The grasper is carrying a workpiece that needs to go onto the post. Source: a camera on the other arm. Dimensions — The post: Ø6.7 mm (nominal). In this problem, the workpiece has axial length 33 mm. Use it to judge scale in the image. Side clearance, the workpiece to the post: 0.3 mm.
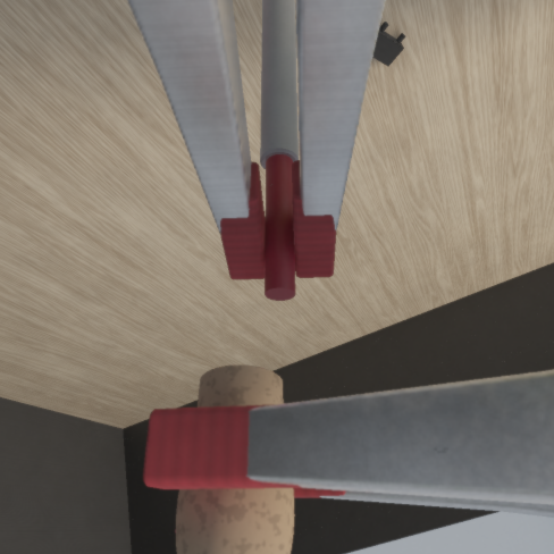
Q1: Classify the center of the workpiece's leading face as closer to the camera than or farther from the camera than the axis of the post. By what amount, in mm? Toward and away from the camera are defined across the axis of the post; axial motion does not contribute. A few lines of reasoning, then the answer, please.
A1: Leading end at (241, 381), post at (280, 294)
Gap along the axis ≈ 20.4 mm
Pushed straight on, it lands at (244, 285)
Its miss has a component of 9.1 px closer to the camera
Scale that way ≈ 2.02 px/mm
Offset = 9.1 / 2.02 = 4.5 mm
=> Closer, 4.5 mm
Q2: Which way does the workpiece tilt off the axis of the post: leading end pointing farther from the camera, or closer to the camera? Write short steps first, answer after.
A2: If it were straight, the workpiece would be seen about 75° from end-on
It's seen about 67° from end-on
Its rear end leans 75 - 67 = 8° closer to the camera, so its leading end points farther from the camera
=> Farther
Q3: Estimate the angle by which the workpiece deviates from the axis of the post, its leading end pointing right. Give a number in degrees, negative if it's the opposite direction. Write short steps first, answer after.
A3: Leading end at (241, 381)
20 mm back along its center line: (236, 492)
If it were straight, that would be at (238, 494)
The difference has a component of 1.1 px left
At about 5.85 px/mm, that's 1.1 / 5.85 = 0.2 mm
Its rear end leans asin(0.2 / 20) = 1° that way, so its leading end points right
=> 1
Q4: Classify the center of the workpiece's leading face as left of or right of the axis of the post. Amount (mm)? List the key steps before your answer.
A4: Leading end at (241, 381), post at (280, 294)
Gap along the axis ≈ 20.4 mm
Pushed straight on, it lands at (244, 285)
Its miss has a component of 36.0 px left
Scale that way ≈ 4.73 px/mm
Offset = 36.0 / 4.73 = 7.6 mm
=> Left, 7.6 mm
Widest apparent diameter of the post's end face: 31 px
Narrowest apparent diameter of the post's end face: 13 px
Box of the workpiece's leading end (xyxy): [199, 364, 282, 397]
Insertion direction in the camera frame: [0.00, -0.91, 0.41]
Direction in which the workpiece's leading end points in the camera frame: [0.00, -0.84, 0.54]
